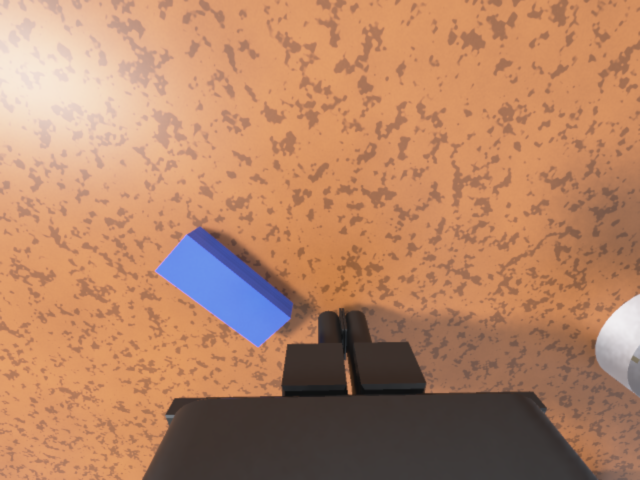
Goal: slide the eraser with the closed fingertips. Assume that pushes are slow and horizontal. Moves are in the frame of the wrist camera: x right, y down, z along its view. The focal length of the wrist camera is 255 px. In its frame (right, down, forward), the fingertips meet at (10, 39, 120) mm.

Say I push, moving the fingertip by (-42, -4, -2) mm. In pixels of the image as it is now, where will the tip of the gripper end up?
(250, 315)

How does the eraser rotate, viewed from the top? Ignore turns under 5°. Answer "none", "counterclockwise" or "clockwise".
clockwise
